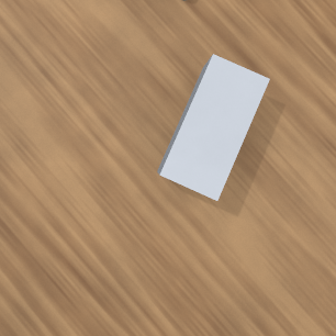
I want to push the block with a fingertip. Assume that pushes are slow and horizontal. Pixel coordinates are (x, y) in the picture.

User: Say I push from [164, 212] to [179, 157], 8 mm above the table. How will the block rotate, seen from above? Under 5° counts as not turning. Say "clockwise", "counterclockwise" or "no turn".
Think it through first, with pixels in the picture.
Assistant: In the picture, it goes mostly up.
The center of mass is at [209, 128].
The push's line passes left of the center of mass.
Pushing up, left of the center of mass, turns it clockwise.
Answer: clockwise
